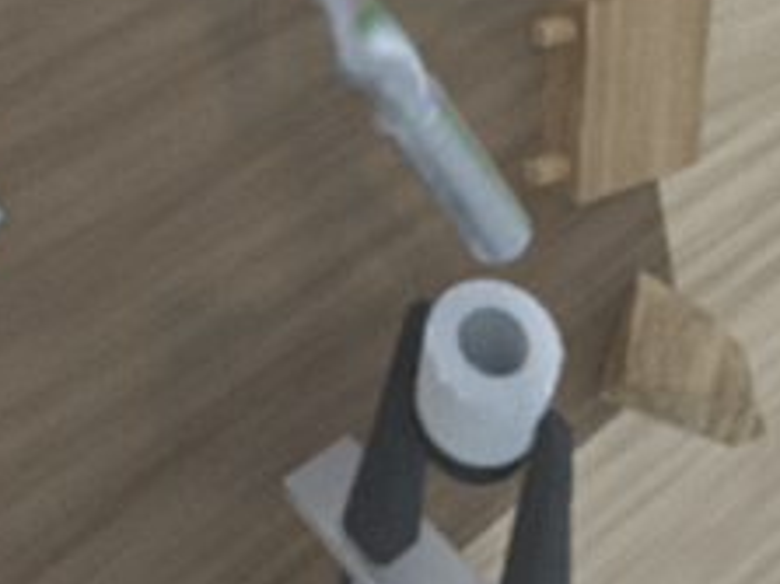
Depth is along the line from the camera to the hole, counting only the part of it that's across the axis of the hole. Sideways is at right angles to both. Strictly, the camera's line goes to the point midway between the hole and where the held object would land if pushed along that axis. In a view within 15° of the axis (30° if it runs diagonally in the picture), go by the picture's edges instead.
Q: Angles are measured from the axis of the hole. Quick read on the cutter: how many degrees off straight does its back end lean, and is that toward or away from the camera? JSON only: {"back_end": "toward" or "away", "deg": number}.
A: {"back_end": "toward", "deg": 11}
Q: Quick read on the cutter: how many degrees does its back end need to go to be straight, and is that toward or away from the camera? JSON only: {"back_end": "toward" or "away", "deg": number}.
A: {"back_end": "away", "deg": 11}
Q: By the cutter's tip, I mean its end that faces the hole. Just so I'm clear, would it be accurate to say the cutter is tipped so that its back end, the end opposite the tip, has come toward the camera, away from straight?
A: Yes
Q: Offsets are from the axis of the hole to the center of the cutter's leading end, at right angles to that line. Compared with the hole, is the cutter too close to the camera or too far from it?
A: Too far
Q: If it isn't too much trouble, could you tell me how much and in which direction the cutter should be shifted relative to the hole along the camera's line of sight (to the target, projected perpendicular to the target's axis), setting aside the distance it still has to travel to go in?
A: 3 mm toward the camera
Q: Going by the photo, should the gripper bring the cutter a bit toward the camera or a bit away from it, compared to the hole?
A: A bit toward the camera, 3 mm.
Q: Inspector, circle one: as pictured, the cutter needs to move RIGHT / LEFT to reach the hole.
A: Right
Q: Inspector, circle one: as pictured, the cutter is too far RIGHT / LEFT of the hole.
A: Left
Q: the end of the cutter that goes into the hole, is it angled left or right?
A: right
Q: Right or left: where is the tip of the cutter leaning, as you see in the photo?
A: right
